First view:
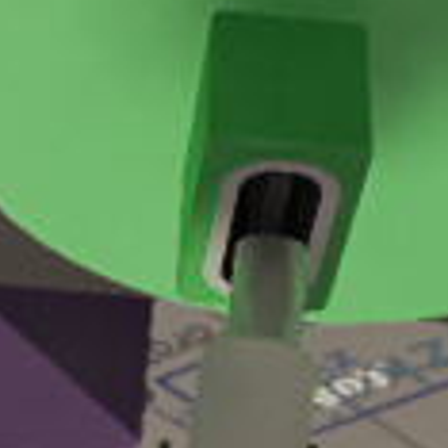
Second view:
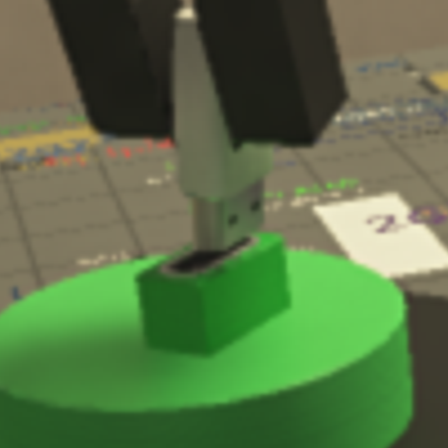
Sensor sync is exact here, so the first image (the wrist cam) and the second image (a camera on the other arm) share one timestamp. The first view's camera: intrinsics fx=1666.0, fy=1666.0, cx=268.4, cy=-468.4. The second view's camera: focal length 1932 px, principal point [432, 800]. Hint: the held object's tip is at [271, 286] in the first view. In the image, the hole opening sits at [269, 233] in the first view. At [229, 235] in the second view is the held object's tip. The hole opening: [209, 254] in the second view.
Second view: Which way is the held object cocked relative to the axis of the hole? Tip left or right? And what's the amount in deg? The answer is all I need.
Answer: left, 5.4 degrees
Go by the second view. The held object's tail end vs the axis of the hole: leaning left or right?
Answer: right
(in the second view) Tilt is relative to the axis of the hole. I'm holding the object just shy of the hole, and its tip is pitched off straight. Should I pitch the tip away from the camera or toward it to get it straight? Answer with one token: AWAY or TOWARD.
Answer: TOWARD
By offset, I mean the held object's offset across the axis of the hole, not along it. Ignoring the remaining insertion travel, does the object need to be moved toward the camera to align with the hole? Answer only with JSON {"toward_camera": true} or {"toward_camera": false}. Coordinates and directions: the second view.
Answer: {"toward_camera": true}
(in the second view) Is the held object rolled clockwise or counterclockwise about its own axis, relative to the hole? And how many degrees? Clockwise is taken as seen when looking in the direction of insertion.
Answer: counterclockwise, 6.5 degrees
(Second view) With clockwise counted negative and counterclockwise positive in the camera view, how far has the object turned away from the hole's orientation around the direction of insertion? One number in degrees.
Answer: +6.5°
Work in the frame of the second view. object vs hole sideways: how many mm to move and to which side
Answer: 3 mm, left
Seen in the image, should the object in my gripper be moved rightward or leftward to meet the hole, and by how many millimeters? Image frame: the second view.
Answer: Leftward, 3 mm
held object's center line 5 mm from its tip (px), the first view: [262, 358]
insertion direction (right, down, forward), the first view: [0.01, -0.59, 0.80]
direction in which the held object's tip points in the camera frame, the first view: [0.12, -0.60, 0.79]
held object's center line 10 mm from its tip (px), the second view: [226, 161]
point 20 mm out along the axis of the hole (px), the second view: [187, 99]
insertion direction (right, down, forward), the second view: [0.08, 0.82, 0.57]
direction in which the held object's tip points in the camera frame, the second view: [-0.02, 0.81, 0.59]
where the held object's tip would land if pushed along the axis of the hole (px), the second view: [229, 239]
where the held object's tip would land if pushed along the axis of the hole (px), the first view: [271, 280]
